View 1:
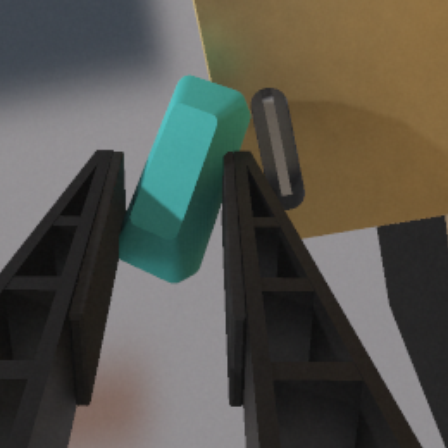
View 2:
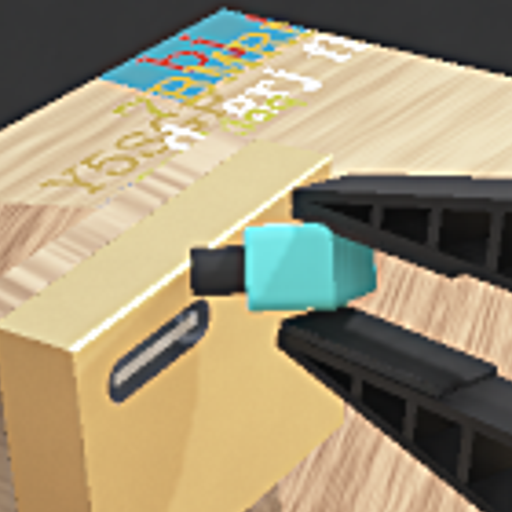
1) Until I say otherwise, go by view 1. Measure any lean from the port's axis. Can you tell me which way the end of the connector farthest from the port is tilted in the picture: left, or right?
Left
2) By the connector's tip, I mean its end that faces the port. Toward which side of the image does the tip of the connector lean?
Right
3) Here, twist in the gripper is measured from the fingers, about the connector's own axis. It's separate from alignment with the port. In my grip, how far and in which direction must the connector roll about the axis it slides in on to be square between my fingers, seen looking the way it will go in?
21° counterclockwise
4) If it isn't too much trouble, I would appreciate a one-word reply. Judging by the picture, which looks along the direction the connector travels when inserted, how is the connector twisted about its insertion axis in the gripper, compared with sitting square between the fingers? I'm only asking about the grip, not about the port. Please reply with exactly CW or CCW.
CW
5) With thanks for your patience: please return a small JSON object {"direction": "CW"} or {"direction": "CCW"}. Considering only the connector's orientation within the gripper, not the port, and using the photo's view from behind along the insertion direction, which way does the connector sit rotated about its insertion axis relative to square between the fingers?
{"direction": "CW"}
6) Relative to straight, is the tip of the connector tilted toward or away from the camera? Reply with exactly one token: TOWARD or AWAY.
AWAY
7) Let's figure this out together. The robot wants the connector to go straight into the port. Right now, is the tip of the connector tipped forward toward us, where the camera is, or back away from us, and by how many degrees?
Back away from us, 32 degrees.
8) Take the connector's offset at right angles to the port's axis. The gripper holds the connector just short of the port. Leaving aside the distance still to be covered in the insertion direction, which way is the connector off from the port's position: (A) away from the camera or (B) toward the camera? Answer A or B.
A
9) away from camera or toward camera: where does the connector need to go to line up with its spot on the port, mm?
toward camera, 2 mm
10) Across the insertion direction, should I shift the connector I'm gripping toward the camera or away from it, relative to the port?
I should shift it toward the camera.
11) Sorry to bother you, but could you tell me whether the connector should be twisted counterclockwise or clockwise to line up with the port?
Counterclockwise
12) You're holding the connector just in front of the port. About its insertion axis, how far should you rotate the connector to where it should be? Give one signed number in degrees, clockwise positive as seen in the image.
-30°
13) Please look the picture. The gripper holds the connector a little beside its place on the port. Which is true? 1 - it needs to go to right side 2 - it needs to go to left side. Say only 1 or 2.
1
